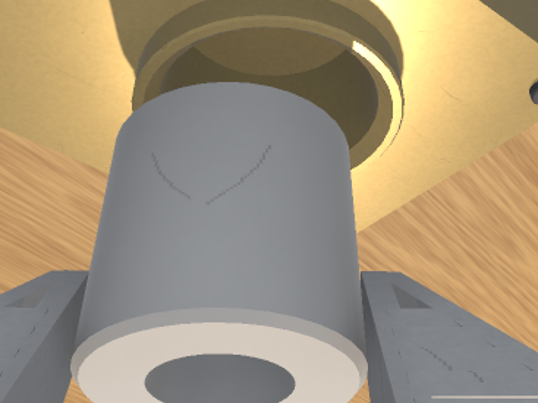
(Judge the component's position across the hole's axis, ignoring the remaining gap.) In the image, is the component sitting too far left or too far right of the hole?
Left
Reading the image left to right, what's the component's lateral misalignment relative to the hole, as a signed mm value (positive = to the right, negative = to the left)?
-4.9 mm
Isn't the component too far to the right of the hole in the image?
No
